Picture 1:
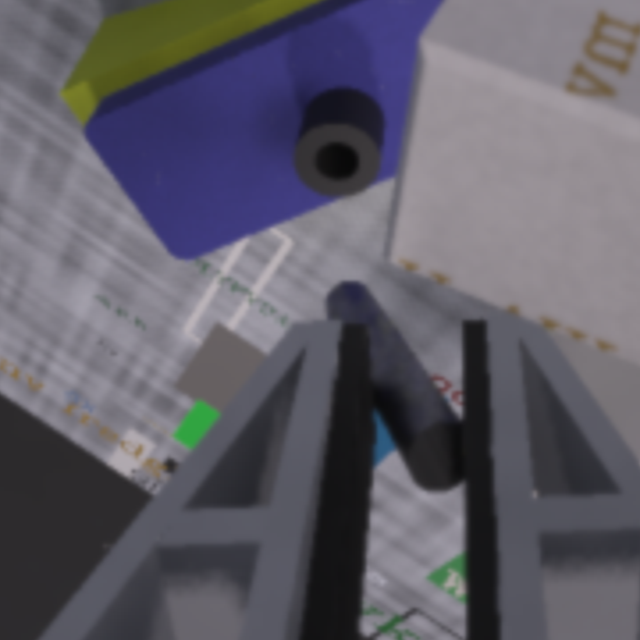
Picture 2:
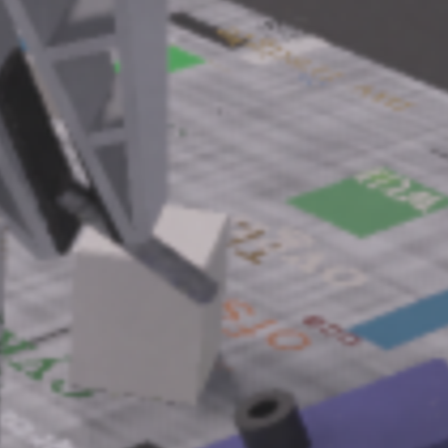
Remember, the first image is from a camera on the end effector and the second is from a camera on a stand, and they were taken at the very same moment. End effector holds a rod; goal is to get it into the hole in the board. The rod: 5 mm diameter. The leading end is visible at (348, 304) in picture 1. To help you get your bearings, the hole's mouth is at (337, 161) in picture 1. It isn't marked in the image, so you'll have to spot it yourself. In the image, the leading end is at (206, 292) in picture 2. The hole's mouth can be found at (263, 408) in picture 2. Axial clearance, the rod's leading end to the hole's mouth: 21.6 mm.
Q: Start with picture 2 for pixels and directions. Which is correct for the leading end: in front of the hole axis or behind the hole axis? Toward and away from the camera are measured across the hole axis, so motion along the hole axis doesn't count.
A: Behind

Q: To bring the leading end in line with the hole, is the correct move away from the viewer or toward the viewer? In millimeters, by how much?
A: Toward, 4 mm

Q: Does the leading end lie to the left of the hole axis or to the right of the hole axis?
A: Left

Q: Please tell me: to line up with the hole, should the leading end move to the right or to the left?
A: Right

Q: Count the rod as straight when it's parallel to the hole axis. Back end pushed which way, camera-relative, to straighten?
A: Away from the camera.

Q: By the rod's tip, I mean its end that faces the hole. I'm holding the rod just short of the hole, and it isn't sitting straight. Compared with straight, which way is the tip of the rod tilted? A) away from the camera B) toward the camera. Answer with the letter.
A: A

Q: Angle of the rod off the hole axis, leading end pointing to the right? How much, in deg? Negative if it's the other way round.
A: 25

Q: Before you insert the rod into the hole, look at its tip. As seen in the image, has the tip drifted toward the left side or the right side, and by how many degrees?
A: The right side, 25 degrees

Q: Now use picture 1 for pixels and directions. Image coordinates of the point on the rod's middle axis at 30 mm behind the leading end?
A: (425, 428)

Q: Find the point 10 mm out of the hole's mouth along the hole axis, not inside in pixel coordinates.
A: (327, 211)

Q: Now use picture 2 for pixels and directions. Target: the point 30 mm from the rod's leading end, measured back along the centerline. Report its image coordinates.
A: (80, 200)

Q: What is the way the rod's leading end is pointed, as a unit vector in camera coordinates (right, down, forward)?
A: [0.67, 0.43, 0.60]

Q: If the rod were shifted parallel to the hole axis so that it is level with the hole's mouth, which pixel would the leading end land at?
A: (249, 400)

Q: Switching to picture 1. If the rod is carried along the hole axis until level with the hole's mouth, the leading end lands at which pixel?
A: (365, 181)
